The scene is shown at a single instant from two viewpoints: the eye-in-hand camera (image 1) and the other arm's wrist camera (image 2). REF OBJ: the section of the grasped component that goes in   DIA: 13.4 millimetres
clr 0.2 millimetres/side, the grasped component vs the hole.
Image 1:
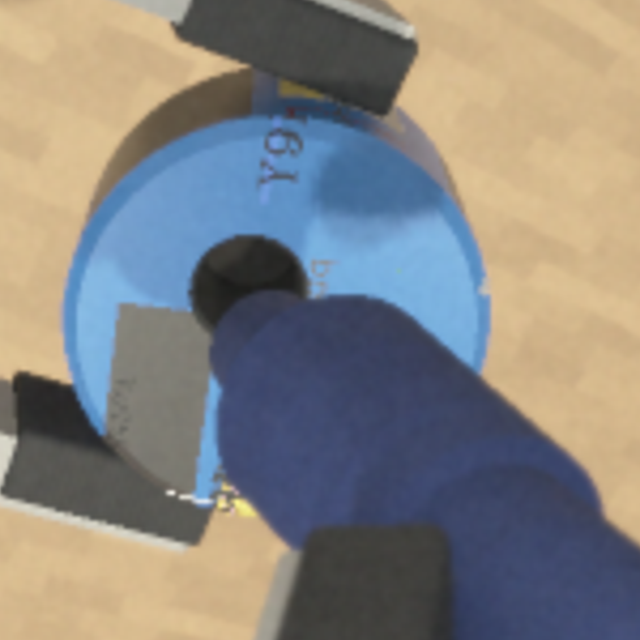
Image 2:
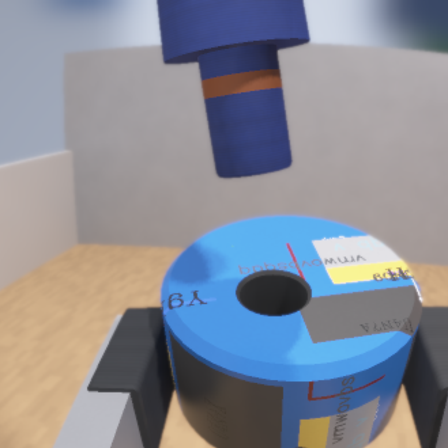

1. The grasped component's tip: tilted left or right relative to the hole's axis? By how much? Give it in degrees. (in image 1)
Left, 19 degrees

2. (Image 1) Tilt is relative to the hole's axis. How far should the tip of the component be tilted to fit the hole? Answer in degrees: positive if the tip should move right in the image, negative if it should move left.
+19°

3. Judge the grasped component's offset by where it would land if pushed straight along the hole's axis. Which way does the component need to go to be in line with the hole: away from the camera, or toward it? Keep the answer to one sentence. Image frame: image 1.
It needs to go away from the camera.

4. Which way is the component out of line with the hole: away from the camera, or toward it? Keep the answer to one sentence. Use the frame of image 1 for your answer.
It is out of line toward the camera.

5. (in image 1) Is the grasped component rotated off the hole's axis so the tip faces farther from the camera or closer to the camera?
Farther

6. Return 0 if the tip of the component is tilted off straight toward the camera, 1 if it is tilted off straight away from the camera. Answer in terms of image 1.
1
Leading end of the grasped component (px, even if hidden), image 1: [265, 346]
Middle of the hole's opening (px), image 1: [249, 292]
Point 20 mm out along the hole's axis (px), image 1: [248, 354]
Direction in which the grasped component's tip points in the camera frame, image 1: [-0.53, -0.41, 0.74]
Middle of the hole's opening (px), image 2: [273, 291]
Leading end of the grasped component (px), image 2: [254, 170]
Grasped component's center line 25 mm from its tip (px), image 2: [233, 29]
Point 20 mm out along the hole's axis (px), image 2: [276, 203]
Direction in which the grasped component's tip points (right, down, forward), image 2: [0.13, 0.90, 0.42]
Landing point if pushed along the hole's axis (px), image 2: [254, 289]
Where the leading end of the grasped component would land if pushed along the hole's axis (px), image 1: [264, 265]

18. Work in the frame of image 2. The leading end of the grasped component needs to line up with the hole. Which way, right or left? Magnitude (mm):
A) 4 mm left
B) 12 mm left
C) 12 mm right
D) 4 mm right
D
